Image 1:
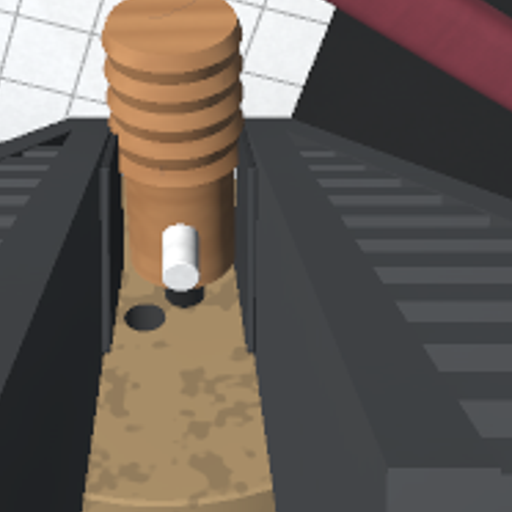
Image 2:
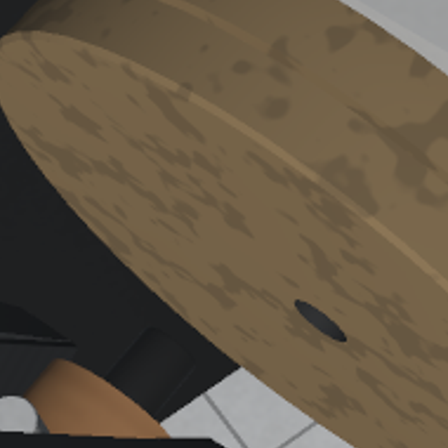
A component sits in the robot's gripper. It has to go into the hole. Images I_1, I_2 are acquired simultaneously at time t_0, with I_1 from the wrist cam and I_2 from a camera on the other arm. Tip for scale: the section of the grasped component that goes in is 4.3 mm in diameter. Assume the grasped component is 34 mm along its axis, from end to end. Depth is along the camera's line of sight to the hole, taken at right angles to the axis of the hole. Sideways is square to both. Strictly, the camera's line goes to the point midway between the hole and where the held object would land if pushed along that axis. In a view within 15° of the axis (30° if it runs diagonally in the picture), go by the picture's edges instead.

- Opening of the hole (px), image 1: (144,317)
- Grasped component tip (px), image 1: (185,294)
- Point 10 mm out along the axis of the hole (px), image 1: (142,247)
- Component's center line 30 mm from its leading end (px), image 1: (172,54)
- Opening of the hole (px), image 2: (320,321)
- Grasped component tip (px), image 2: (171,346)
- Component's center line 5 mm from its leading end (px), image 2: (122,404)
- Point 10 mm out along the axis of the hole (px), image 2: (229,432)
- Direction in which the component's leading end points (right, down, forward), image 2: [0.53, -0.72, 0.45]
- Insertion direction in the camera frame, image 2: [0.55, -0.73, 0.41]
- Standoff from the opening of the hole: 8.6 mm
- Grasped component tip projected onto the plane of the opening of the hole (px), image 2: (253,250)
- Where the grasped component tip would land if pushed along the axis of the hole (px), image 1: (186,355)
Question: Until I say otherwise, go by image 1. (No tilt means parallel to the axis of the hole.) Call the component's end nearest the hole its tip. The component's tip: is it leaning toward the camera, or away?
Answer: away
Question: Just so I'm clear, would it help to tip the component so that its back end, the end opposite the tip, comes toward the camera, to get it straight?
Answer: No
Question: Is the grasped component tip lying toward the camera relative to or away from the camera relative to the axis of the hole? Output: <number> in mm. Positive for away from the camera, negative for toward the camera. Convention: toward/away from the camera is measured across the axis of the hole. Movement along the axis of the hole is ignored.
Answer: -6.3
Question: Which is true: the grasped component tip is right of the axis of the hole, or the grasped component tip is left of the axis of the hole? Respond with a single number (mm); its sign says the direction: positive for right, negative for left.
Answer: 4.4
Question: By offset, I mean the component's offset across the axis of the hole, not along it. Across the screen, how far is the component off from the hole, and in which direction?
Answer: 4.4 mm to the right
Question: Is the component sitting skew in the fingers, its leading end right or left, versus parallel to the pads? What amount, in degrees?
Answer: Right, 2°
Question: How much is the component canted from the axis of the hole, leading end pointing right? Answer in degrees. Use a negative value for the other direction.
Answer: 1
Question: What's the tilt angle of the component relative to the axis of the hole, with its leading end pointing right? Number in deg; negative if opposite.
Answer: 1
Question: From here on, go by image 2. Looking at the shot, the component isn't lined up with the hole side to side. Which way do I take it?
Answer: Right
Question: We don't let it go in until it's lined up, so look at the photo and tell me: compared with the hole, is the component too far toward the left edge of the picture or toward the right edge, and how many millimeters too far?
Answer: Toward the left edge, 6.7 mm
